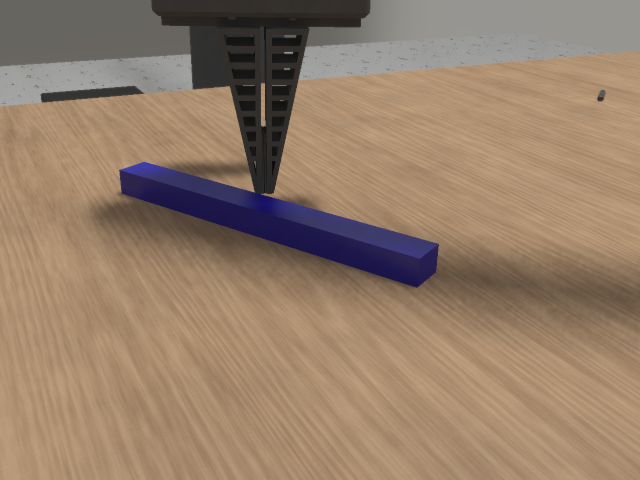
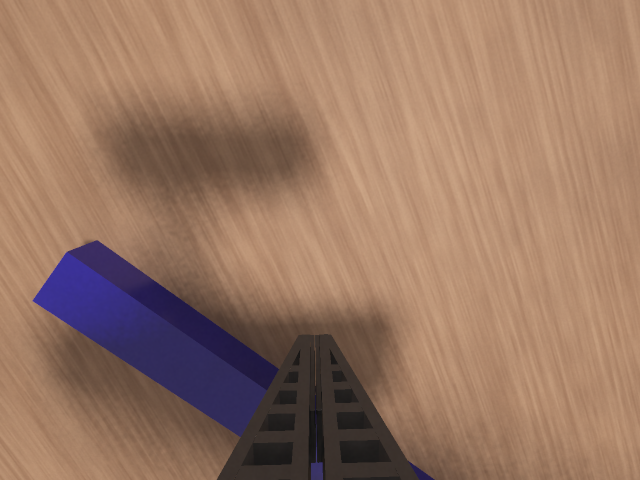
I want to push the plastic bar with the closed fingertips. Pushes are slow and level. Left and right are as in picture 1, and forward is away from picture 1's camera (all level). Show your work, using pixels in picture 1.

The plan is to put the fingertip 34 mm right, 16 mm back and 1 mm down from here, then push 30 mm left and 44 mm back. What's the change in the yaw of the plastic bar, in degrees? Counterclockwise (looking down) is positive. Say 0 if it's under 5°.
Center of mass: [261, 215]
Path: [316, 200] to [264, 227]
Looking along the push, its line passes 15 mm left of the center of mass.
Pushing on the left turns it clockwise.
Answer: -20
